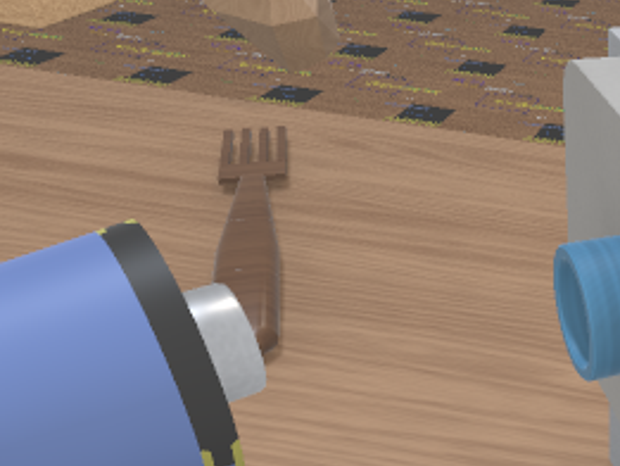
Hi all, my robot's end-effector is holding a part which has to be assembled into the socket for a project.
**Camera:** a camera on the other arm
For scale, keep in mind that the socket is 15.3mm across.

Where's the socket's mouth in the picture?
(571, 313)
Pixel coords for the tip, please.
(242, 336)
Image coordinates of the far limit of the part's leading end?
(233, 341)
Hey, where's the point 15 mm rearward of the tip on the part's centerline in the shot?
(103, 380)
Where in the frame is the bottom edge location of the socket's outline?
(582, 366)
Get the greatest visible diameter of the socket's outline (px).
109
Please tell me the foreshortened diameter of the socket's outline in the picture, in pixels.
24
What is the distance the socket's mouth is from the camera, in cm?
12.4 cm
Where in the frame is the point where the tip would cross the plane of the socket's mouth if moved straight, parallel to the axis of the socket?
(555, 281)
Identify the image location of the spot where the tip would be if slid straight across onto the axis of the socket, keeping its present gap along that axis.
(245, 376)
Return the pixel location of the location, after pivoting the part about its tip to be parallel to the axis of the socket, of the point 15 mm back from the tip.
(100, 361)
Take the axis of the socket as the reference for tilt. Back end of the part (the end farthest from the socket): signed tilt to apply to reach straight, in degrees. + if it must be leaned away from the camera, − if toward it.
16°
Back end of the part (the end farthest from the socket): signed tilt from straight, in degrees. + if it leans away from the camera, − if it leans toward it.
-16°
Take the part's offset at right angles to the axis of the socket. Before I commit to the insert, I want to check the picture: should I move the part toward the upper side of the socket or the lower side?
Move it toward the lower side in the picture.
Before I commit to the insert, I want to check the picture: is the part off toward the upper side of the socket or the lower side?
It's off toward the upper side in the picture.
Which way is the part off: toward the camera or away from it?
Away from the camera, 6 mm.
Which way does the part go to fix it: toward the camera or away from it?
Toward the camera, 6 mm.
